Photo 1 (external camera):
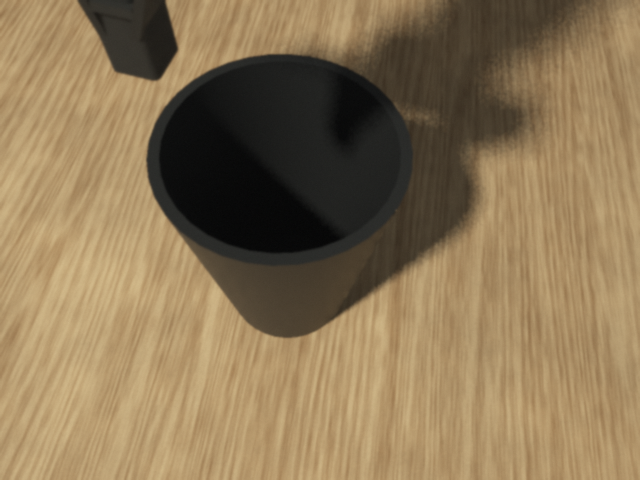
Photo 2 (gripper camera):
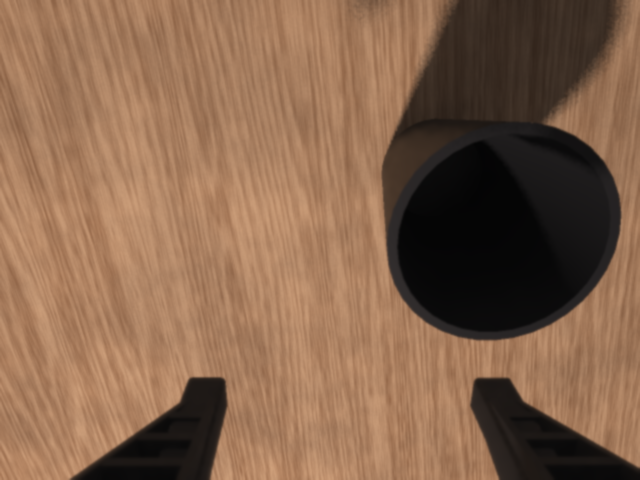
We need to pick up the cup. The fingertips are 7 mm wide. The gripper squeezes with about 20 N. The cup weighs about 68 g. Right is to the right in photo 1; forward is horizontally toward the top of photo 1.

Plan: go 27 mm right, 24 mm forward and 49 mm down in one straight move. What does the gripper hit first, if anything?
Nothing
